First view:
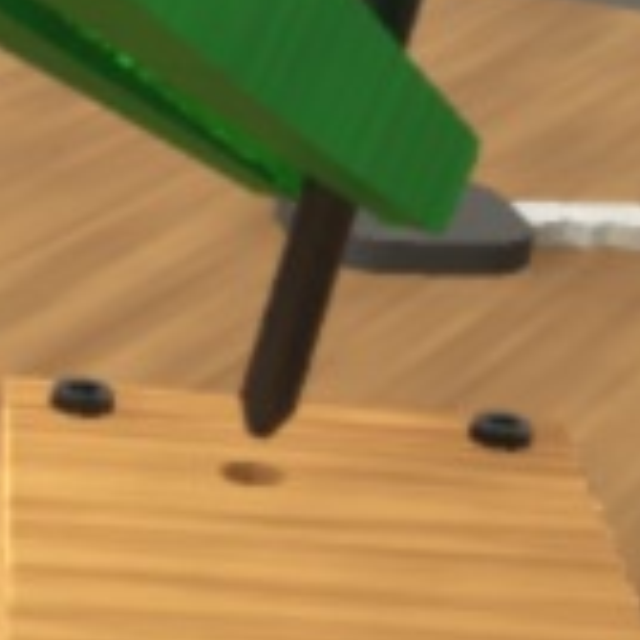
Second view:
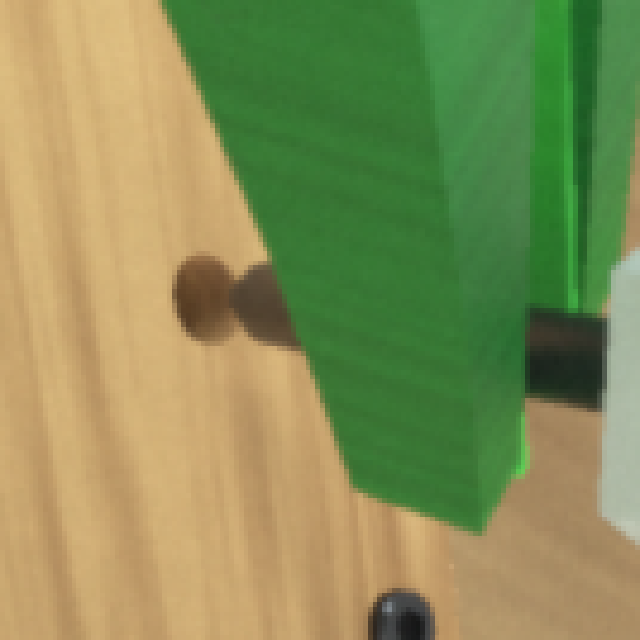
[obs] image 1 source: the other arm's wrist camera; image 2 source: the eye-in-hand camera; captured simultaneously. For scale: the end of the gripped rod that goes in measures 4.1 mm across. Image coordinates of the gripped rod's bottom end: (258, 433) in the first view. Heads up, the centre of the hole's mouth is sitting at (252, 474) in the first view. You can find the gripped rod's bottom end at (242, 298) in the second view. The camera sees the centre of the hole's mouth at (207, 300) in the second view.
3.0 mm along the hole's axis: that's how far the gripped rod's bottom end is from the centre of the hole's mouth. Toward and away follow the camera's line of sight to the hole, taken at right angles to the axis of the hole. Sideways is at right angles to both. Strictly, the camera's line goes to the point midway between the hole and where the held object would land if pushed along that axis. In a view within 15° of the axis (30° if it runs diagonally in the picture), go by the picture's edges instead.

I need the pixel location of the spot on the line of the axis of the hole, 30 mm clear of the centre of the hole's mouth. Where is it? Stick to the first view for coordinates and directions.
(301, 46)
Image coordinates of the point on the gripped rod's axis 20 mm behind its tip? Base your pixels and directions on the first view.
(339, 166)
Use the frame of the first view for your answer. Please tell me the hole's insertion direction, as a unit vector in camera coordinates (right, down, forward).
[-0.12, 0.93, 0.34]
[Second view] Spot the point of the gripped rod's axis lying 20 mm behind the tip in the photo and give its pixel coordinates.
(469, 340)
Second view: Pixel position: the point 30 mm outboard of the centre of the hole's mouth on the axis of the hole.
(596, 251)
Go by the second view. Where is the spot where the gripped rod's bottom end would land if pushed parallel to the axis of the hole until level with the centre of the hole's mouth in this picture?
(209, 302)
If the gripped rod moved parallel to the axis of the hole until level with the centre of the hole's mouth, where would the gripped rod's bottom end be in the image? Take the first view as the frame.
(253, 473)
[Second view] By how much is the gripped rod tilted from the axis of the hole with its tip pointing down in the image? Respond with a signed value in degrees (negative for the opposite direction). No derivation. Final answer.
-9
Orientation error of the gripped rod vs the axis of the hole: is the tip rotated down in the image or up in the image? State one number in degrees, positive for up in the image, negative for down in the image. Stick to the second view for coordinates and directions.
9
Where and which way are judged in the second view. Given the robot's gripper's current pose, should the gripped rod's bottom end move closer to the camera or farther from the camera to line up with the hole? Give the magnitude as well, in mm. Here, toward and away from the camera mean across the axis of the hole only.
0.1 mm closer
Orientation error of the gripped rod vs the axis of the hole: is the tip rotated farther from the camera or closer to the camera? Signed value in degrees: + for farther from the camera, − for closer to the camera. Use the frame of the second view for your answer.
6
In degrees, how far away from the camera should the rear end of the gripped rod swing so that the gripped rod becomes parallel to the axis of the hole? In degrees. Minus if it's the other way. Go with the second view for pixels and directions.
6
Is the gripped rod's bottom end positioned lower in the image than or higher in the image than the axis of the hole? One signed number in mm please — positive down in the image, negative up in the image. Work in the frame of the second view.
0.1
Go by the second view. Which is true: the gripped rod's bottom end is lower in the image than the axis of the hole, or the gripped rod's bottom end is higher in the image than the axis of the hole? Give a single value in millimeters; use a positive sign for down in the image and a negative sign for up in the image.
0.1
